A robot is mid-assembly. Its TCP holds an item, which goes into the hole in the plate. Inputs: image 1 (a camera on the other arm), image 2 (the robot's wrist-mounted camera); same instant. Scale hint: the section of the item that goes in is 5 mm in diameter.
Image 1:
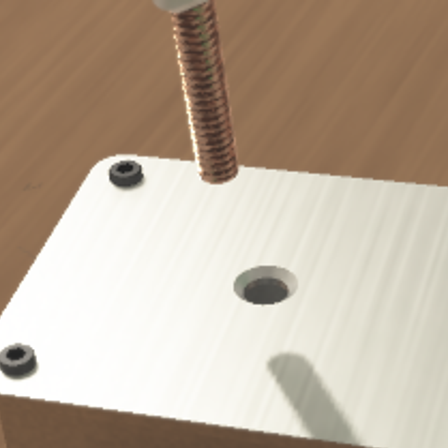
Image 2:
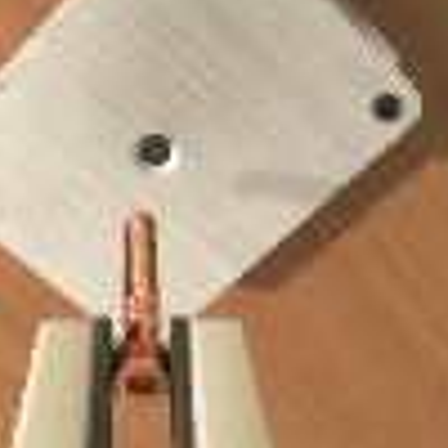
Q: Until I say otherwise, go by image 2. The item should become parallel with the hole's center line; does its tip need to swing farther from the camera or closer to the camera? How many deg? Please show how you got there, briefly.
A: If it were straight, the item would be seen about 27° from end-on
It's seen about 33° from end-on
Its tail end leans 33 - 27 = 6° farther from the camera, so its tip points closer to the camera
=> farther, 6°
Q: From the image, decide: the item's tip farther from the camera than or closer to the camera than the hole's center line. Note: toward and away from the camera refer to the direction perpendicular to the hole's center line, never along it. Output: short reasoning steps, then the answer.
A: Image 2: tip at (140, 224), hole at (155, 152)
Image 1: tip at (219, 172), hole at (265, 284)
Let g be the gap along the axis, d the offset away from image 2's camera, and s the offset to the right in image 2
s ≈ -1.3 mm
In image 2 it looks 11.0 mm out along the axis: 0.39 g + 0.92 d + 0.01 s = 11.0
In image 1 it looks 13.4 mm out along the axis: 0.8 g - 0.22 d - 0.56 s = 13.4
Solving: g = 17.1 mm, d = 4.7 mm
=> farther
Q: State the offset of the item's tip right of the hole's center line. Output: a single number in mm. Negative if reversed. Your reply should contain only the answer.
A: -1.3
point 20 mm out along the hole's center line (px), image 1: (258, 145)
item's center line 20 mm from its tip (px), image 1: (195, 21)
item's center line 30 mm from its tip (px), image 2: (141, 350)
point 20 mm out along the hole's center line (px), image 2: (150, 206)
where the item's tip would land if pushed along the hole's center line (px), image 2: (145, 177)
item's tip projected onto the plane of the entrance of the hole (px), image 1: (227, 289)
